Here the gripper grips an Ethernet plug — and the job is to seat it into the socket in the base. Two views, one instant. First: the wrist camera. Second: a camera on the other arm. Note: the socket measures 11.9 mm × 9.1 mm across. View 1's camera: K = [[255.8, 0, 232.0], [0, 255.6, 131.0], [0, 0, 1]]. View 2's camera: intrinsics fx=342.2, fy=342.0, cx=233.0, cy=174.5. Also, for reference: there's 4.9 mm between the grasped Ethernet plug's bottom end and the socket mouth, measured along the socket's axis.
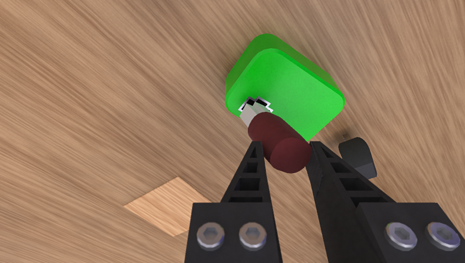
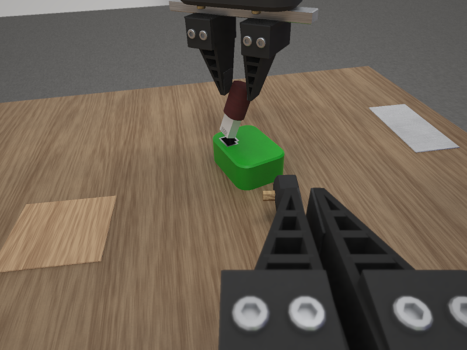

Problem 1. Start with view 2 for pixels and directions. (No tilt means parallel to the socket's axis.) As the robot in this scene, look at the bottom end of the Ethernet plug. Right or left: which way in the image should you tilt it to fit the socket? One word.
right
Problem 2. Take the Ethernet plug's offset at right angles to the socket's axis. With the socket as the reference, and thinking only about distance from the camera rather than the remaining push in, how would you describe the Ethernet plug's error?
Further from the camera than the target
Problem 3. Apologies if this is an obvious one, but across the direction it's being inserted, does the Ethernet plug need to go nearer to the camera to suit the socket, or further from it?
nearer
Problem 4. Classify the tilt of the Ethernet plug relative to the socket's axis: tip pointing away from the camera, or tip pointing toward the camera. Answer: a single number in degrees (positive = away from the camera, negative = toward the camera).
-2
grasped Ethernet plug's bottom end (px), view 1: [253, 114]
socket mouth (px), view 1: [255, 109]
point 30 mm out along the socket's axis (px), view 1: [261, 154]
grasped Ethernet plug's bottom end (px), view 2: [227, 134]
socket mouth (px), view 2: [228, 141]
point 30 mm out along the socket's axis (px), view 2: [226, 101]
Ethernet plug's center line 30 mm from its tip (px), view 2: [240, 95]
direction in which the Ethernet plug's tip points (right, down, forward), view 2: [-0.30, 0.79, 0.54]
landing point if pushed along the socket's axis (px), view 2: [227, 139]
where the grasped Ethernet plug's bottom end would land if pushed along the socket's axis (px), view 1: [252, 108]
